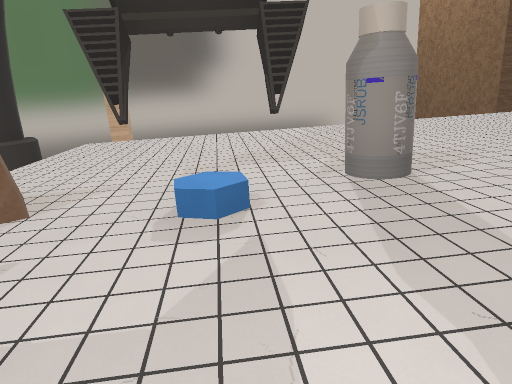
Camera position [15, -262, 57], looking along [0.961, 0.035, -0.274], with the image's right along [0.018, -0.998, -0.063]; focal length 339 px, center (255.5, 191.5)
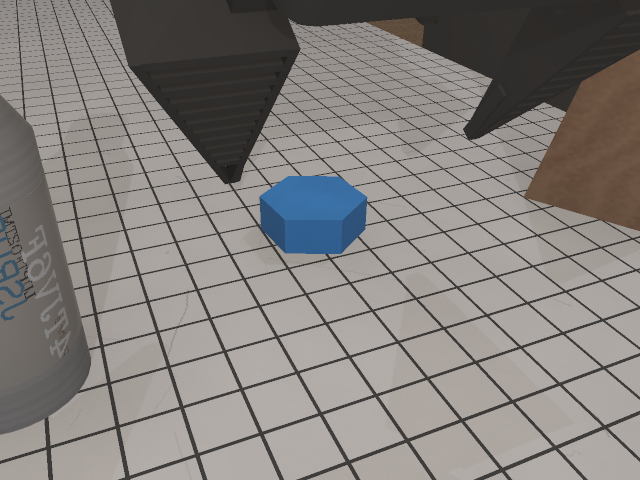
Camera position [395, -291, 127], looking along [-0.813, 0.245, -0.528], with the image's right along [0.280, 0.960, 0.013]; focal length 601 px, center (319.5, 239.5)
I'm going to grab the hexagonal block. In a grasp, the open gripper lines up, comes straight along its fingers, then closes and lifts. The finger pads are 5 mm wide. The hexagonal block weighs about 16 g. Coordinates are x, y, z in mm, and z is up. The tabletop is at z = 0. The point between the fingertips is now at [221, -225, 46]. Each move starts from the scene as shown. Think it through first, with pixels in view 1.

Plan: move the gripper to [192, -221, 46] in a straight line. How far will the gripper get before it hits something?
Path of the gripper's tip: [200, 116] to [183, 120]
Height above the table: 46 mm to 46 mm
Nothing is in the way.
Answer: All the way

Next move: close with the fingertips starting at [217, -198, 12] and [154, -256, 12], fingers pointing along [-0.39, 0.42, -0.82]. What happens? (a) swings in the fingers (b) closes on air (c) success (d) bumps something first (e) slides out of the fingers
Open fingertips: [162, 177] and [253, 203]
Their height above the table: 12 mm
Way in: clear.
The fingers overlap it by 6 mm from their tips.
Width at the pads: 37 mm
Once gripped, the pads press on it head-on.
Weight: about 16 g
Center of mass: [211, 193]
The pads can hold that.
Answer: c
